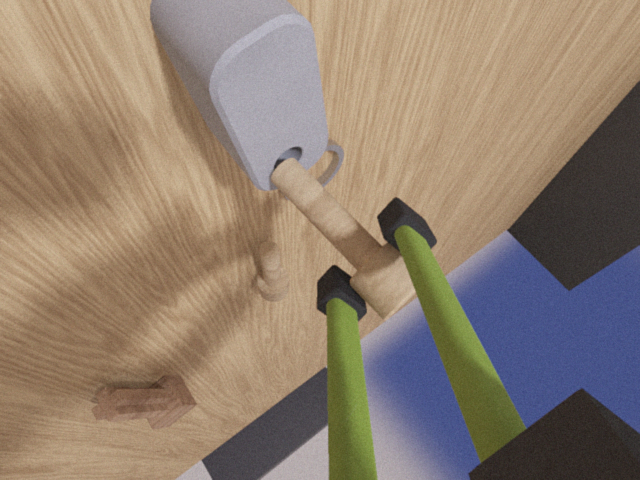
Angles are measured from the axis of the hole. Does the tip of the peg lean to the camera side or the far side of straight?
It leans to the camera side, by 6°.

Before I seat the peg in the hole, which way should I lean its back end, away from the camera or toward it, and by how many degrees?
Toward the camera, by 6 degrees.

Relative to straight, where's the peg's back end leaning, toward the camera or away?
It's leaning away from the camera.

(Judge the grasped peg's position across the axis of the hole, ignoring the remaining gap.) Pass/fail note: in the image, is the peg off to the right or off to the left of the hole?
Off to the left

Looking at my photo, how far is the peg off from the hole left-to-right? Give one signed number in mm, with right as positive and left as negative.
-3.2 mm

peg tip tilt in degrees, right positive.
-4

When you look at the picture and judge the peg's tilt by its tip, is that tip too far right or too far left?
The tip is too far left.

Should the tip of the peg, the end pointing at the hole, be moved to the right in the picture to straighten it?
Yes

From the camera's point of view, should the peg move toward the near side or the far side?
Toward the near side.
